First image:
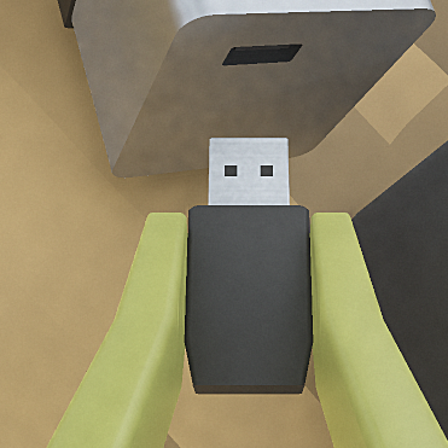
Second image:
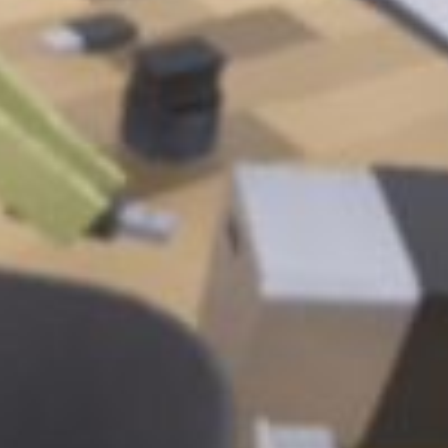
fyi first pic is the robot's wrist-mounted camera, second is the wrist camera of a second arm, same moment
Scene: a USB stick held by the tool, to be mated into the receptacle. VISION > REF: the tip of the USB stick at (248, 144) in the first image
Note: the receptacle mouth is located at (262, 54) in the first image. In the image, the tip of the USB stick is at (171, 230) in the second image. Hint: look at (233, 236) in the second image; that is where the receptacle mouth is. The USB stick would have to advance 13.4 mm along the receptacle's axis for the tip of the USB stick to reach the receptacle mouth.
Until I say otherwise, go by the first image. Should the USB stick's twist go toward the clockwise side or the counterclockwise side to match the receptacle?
clockwise
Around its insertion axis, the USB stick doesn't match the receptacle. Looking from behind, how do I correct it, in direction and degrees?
Clockwise by 21°
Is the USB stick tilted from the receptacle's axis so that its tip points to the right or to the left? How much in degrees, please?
15 degrees right
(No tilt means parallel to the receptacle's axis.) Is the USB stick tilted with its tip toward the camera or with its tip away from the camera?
It's tilted 9° with its tip away from the camera.
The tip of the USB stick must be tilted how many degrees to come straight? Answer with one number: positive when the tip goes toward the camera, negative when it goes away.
+9°
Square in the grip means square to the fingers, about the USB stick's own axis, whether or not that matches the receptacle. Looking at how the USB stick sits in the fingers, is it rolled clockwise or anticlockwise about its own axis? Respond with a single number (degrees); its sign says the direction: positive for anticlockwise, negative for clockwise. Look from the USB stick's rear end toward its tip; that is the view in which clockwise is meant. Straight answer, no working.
0
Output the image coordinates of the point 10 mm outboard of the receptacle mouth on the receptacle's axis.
(281, 110)
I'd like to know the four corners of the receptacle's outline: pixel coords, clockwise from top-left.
(231, 47), (303, 43), (290, 61), (220, 65)
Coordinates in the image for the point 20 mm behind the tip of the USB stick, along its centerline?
(248, 265)
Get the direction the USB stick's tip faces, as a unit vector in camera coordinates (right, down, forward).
[0.00, -0.93, 0.36]
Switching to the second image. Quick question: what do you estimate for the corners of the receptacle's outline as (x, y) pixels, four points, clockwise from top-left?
(231, 210), (240, 245), (236, 262), (227, 227)
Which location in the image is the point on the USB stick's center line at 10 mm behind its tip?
(129, 221)
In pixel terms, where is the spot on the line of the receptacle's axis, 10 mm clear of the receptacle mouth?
(191, 234)
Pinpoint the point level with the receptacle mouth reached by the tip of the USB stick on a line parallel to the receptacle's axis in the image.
(227, 233)
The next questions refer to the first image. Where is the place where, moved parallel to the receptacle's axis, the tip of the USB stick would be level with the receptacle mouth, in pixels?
(224, 68)
